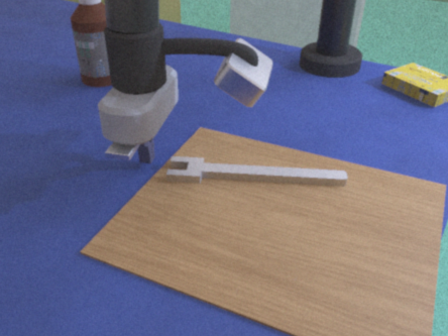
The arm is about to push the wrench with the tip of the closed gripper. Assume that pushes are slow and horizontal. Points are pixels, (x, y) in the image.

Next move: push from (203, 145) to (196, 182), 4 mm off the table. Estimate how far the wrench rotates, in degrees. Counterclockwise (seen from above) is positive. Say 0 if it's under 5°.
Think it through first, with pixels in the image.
In the image, it goes mostly down.
The center of mass is at (247, 173).
The push's line passes left of the center of mass.
Pushing down, left of the center of mass, turns it counterclockwise.
Answer: 24
